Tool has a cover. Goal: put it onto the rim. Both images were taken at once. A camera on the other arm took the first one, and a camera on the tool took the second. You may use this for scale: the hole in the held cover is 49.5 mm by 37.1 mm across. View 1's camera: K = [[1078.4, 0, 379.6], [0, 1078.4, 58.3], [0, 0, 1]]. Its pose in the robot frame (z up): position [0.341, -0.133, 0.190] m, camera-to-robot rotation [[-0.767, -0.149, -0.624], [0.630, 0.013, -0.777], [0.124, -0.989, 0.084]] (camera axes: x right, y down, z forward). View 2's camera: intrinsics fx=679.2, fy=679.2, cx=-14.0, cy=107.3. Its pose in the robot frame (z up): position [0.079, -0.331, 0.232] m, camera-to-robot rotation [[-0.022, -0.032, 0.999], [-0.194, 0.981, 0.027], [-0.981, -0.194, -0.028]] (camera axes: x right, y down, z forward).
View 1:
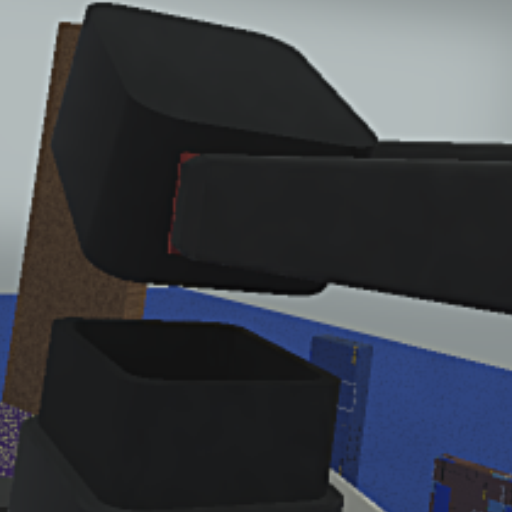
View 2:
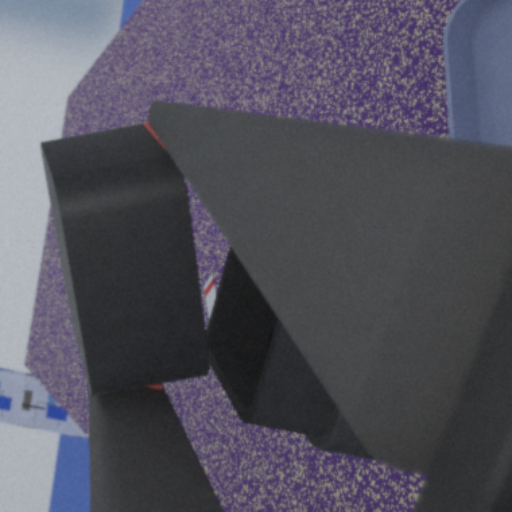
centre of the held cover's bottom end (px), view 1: (182, 209)
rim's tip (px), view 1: (189, 348)
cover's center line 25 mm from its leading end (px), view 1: (222, 80)
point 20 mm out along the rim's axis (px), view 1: (205, 228)
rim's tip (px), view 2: (247, 300)
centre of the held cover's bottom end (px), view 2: (172, 241)
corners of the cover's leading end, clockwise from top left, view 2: (138, 116), (184, 163), (214, 390), (164, 298)
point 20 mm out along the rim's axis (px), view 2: (169, 285)
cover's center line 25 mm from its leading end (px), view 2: (72, 259)
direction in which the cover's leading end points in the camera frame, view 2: [0.98, -0.18, -0.03]
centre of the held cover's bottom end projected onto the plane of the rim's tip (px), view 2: (259, 258)
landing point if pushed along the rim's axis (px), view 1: (165, 334)
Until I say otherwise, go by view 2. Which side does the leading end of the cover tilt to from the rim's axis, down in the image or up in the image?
up
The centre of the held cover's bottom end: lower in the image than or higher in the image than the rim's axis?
higher
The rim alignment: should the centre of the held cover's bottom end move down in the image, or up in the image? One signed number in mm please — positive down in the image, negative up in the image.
+10.7
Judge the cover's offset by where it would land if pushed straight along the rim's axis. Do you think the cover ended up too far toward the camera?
Yes
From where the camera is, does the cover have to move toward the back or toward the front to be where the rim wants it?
back
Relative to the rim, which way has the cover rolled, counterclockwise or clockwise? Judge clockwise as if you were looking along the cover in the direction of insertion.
clockwise
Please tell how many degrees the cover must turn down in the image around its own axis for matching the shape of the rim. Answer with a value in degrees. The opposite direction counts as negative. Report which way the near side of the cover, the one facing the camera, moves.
-2
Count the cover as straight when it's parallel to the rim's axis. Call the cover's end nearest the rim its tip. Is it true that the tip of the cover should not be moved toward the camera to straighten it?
Yes
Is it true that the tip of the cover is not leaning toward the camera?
No
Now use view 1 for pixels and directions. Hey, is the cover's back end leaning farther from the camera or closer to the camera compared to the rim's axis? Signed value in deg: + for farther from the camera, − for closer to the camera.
-20
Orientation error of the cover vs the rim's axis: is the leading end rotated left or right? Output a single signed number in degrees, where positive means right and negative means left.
-9
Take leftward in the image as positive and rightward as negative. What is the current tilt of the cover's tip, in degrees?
9°
